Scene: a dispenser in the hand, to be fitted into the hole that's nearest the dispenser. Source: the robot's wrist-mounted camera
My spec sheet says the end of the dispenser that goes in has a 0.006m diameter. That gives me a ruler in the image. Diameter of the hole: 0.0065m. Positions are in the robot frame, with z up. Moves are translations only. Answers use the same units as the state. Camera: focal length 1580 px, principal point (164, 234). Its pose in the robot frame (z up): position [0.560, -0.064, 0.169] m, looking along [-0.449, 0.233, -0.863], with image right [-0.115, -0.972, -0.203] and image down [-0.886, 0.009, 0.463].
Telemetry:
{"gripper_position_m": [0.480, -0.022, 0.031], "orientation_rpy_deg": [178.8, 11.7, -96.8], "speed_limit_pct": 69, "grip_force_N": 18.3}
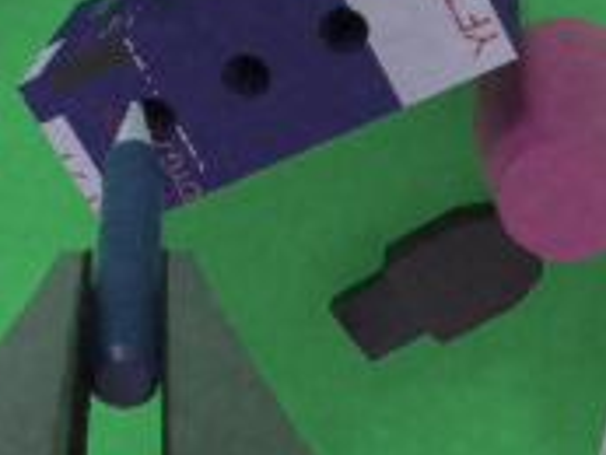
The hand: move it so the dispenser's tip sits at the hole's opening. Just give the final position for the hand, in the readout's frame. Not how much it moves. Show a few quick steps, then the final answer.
Now at [0.480, -0.022, 0.031]
Move by [-0.004, -0.001, -0.003]
x: 0.480 - 0.004 = 0.476
y: -0.022 - 0.001 = -0.023
z: 0.031 - 0.003 = 0.028
So: [0.476, -0.023, 0.028]
